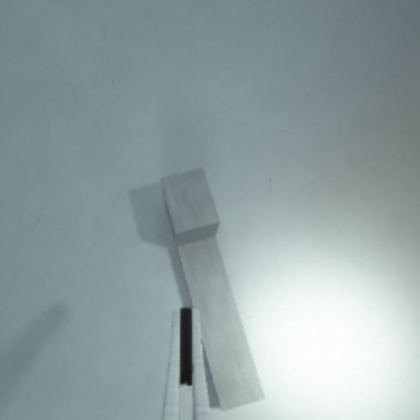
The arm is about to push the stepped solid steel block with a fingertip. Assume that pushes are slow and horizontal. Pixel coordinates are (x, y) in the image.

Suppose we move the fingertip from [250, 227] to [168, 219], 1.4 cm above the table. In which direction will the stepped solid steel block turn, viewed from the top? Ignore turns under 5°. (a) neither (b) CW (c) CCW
c
